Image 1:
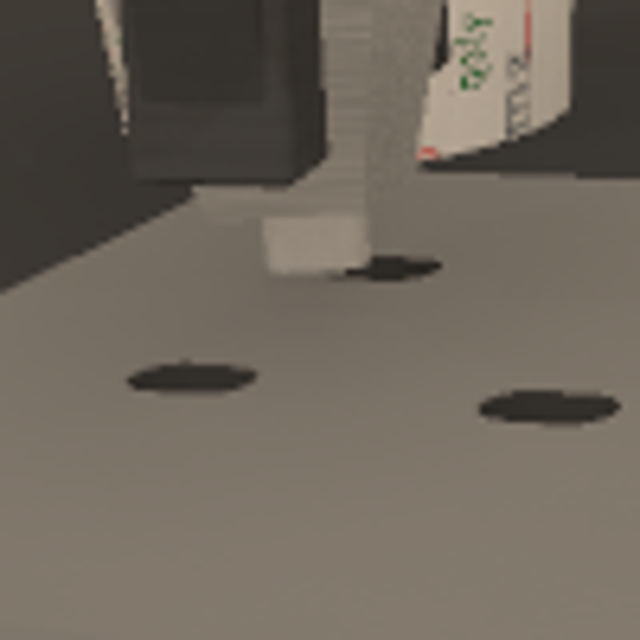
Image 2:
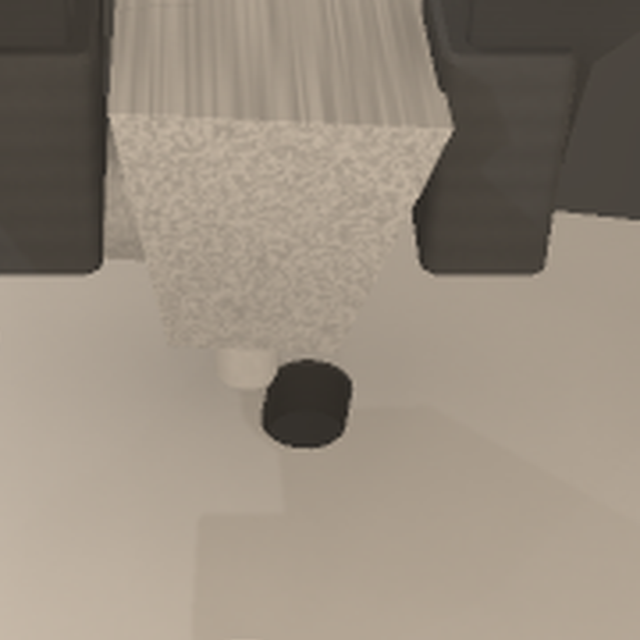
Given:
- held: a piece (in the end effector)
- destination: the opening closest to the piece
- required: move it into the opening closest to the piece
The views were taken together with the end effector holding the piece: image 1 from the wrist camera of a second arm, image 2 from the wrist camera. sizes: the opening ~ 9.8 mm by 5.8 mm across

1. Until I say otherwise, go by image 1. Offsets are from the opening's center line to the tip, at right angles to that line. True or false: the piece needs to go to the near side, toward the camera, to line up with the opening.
False
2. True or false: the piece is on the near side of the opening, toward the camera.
True
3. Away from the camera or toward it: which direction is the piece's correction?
Away from the camera.
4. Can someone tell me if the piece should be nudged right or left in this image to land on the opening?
It should be nudged right.
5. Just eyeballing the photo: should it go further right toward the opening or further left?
It should go further right.
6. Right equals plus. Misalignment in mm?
-4.9 mm
